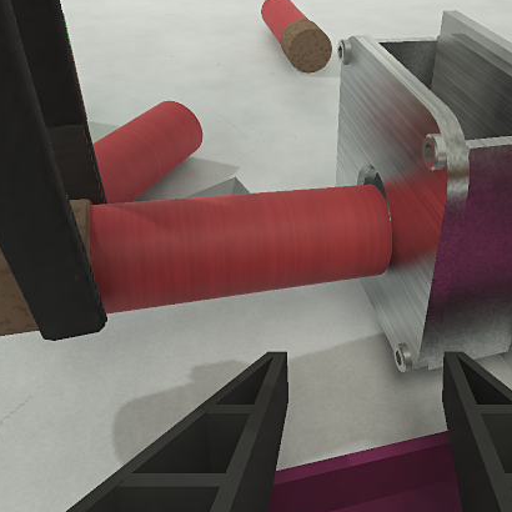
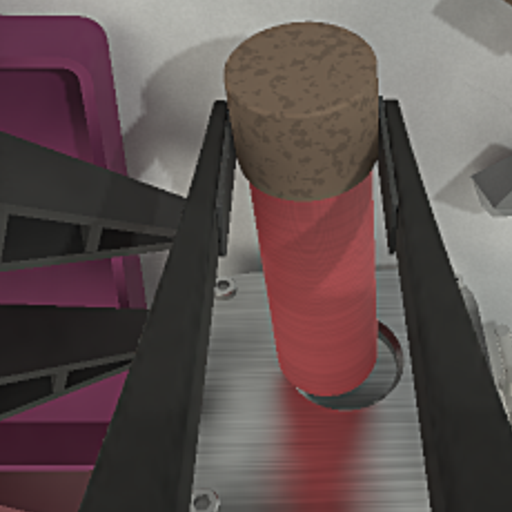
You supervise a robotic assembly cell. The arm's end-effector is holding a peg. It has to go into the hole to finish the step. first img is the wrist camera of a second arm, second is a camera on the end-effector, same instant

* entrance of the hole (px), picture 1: (372, 215)
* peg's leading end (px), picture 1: (372, 229)
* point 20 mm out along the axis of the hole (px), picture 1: (295, 226)
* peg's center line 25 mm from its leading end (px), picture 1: (274, 240)
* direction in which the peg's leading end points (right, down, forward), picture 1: [0.92, -0.08, 0.38]
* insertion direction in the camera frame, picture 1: [0.95, -0.12, 0.30]
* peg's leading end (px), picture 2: (327, 349)
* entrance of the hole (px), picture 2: (344, 358)
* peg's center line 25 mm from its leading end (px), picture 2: (320, 281)
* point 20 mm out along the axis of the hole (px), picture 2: (344, 298)
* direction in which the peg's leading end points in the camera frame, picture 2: [0.07, 0.77, 0.64]
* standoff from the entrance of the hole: 1.1 mm
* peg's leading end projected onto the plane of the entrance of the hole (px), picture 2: (327, 353)
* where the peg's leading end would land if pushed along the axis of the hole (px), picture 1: (377, 229)
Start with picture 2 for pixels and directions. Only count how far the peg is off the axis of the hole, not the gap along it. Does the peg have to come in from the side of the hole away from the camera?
Yes
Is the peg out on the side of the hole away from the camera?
Yes
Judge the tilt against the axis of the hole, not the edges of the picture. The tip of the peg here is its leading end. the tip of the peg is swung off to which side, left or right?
right
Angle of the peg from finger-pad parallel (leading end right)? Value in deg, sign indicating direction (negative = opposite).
3.6
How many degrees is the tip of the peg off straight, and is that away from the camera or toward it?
4.6°, away from the camera
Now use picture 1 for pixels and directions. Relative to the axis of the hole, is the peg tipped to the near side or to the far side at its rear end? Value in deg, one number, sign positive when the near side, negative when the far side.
4.9
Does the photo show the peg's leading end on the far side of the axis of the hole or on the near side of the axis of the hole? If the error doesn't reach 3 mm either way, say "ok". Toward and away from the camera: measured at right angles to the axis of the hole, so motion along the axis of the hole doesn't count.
ok
